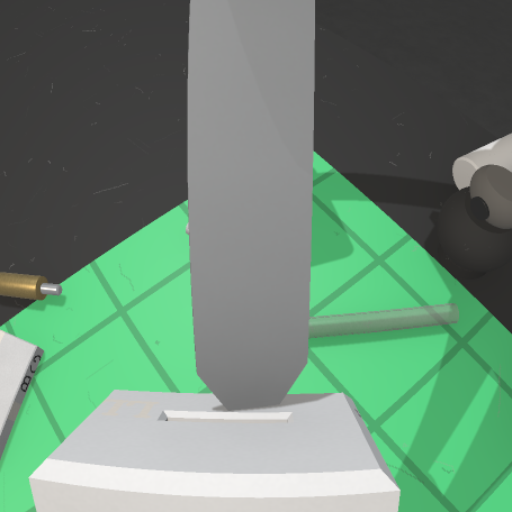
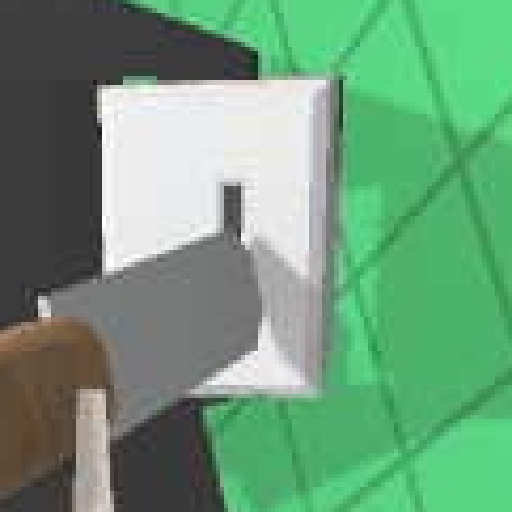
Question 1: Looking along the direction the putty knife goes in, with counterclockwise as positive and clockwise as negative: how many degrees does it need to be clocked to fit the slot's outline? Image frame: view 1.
-14°
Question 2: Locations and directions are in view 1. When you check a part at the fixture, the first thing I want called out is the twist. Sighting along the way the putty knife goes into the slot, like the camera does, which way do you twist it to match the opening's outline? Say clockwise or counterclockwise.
clockwise
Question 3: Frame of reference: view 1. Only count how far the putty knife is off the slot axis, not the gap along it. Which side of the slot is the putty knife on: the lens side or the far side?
the far side
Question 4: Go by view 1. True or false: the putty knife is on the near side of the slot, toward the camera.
False
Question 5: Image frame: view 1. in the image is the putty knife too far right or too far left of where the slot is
too far right
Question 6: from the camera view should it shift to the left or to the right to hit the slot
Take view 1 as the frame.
to the left
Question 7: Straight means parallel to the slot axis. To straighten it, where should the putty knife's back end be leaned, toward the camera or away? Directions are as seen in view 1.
It should be leaned away from the camera.
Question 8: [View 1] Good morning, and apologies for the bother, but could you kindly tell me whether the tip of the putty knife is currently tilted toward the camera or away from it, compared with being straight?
Away
